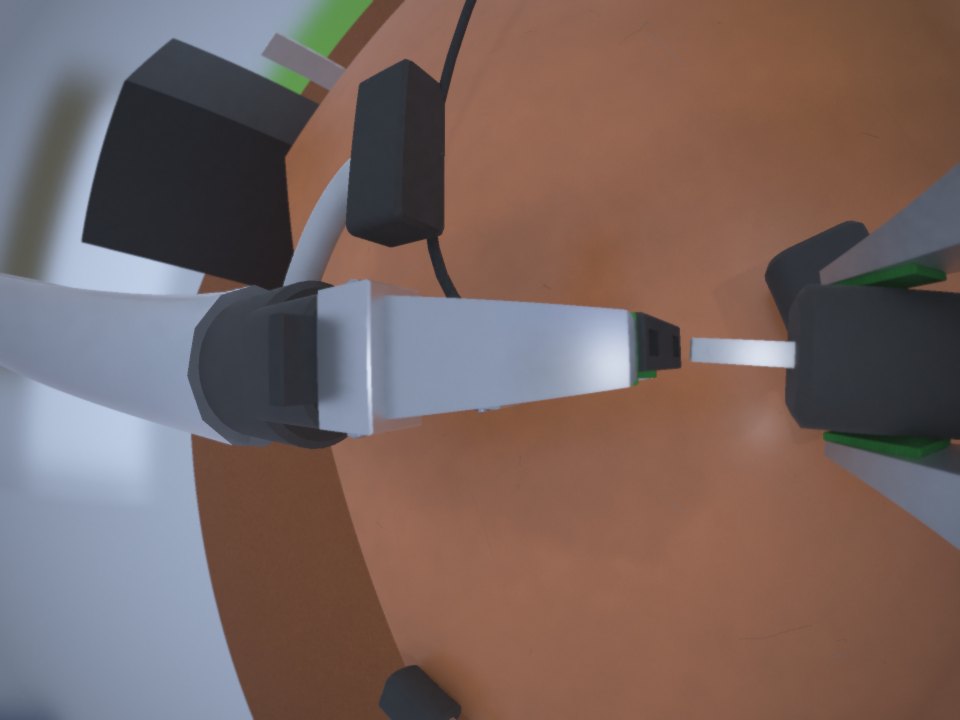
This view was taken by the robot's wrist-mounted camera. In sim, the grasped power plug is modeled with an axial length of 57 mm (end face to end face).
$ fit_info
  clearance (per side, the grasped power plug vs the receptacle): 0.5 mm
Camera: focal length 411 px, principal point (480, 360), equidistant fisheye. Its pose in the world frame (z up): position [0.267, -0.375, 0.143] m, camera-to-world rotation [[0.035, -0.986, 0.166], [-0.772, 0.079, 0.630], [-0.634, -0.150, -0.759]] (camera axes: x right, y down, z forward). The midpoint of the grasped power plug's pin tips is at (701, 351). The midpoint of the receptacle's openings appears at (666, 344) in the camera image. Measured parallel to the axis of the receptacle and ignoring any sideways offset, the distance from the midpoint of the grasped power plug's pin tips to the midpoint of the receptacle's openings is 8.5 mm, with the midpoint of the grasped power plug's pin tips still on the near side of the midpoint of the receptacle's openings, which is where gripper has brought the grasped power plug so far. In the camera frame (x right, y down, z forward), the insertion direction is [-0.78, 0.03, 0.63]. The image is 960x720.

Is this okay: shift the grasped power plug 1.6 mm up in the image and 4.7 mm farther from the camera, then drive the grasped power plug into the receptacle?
No. Tilt the grasped power plug's back end 5° up in the image, pivoting on its tip. Then make that move, and push it straight in.
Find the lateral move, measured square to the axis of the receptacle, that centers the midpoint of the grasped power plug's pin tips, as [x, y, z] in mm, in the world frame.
[2.5, -0.1, -4.3]
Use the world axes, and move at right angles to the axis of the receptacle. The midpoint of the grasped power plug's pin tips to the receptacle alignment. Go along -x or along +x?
+x
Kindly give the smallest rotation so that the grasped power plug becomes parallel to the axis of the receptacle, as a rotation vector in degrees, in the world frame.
[0, 0, 5]
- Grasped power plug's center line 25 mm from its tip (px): (821, 357)
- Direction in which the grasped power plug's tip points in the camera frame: [-0.77, -0.05, 0.63]
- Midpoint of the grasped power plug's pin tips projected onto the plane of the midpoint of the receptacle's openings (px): (661, 352)
